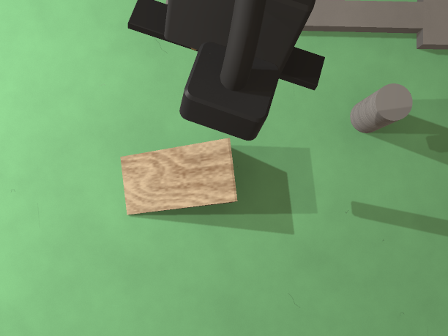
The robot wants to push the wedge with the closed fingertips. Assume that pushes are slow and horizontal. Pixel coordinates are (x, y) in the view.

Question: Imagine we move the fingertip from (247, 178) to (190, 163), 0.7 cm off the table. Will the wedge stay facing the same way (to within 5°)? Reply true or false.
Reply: false
